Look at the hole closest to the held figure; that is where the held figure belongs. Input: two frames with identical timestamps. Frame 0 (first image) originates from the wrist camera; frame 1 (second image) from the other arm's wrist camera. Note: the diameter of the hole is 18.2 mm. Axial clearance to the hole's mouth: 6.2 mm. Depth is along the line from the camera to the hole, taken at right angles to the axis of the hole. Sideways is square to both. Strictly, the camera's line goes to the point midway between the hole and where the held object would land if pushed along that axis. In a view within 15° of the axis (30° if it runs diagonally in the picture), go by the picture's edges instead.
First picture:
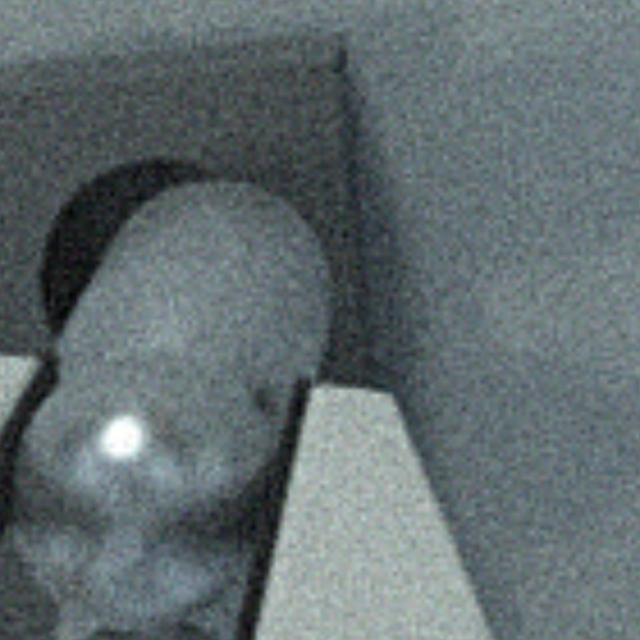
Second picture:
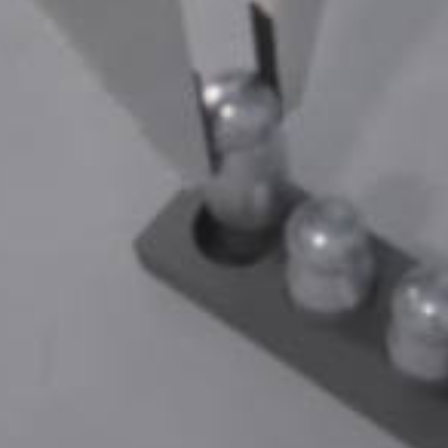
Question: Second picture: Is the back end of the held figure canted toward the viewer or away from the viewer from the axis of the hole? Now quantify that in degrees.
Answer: Toward, 2 degrees
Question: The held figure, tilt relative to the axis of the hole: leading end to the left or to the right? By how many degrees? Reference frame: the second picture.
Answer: Left, 1 degree
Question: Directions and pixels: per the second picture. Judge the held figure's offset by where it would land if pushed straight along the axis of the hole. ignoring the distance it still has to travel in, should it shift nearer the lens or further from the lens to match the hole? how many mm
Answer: nearer the lens, 4 mm
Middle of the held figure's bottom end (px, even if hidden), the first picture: [216, 293]
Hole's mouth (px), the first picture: [159, 278]
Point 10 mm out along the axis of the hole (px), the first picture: [137, 319]
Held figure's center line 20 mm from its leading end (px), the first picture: [176, 402]
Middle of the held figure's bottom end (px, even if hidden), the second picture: [248, 193]
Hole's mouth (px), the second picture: [236, 227]
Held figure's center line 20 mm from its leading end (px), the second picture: [241, 144]
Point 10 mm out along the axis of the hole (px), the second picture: [231, 203]
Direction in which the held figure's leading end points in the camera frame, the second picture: [-0.03, 0.42, 0.90]
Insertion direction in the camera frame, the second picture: [0.00, 0.45, 0.89]
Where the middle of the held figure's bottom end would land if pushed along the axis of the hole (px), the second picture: [251, 208]
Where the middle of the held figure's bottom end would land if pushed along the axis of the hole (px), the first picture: [227, 268]
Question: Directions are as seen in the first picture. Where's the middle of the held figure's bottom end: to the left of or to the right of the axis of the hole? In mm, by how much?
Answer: Right, 4 mm
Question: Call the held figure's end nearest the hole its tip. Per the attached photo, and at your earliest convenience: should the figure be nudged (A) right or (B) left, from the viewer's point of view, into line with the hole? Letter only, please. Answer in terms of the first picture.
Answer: B
